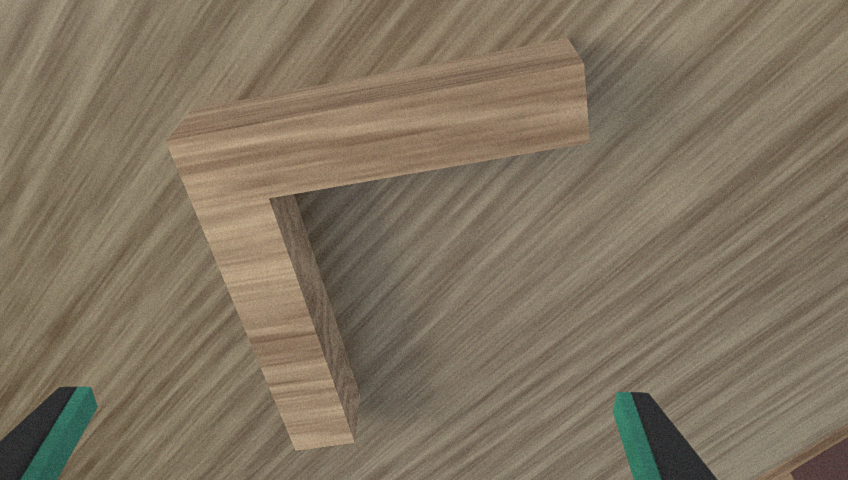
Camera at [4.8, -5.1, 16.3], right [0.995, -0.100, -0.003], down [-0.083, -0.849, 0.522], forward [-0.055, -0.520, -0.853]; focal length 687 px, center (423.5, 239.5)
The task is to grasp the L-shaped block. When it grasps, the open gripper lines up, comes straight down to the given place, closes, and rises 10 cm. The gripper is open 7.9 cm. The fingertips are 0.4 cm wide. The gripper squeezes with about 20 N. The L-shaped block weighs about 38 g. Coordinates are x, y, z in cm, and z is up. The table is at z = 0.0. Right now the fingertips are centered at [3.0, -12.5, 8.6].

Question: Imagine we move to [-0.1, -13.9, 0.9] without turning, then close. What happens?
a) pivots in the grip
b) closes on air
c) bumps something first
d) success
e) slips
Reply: d

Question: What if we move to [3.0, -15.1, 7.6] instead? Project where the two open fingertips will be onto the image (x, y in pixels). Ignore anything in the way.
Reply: [167, 462] and [595, 466]
